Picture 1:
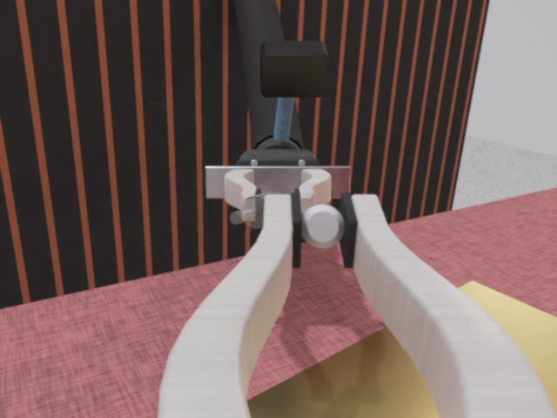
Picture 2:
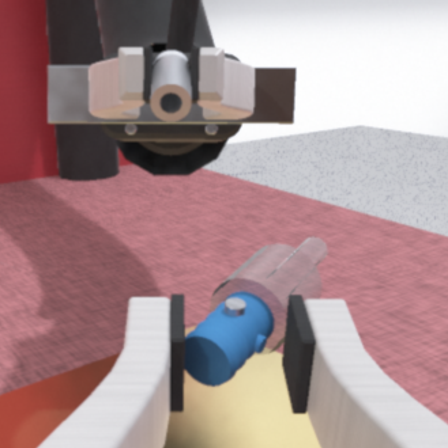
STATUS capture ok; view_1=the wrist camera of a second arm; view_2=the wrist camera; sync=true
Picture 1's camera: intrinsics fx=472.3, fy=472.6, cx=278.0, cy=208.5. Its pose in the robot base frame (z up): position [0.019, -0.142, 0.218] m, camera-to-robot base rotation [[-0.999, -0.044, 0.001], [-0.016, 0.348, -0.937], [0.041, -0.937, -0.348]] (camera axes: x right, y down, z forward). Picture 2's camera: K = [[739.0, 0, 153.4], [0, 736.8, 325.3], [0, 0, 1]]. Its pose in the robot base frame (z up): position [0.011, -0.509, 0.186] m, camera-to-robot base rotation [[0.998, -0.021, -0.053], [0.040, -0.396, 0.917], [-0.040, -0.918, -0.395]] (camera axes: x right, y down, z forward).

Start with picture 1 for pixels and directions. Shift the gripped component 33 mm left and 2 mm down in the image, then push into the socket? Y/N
No. That move goes the wrong way. Swing the gripped component's rear end 31.2° left and 9.5° down in the image, pivoting on its tip. Shift the gripped component 33 mm right and 2 mm down in the image. Then slide it straight in.
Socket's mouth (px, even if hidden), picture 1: (316, 224)
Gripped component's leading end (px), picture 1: (234, 218)
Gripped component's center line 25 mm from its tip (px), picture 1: (263, 210)
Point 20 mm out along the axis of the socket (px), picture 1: (311, 223)
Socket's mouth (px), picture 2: (170, 103)
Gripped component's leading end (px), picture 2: (315, 248)
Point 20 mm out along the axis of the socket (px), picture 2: (170, 138)
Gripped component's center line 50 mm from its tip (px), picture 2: (206, 359)
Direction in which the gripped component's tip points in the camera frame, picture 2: [0.54, -0.47, 0.70]
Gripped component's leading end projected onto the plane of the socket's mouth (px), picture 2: (283, 98)
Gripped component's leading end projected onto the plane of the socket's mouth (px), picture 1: (214, 219)

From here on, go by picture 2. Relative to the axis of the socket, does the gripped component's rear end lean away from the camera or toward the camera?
Toward

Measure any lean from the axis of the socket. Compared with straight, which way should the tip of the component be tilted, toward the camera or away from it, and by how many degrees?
Toward the camera, 16.1°
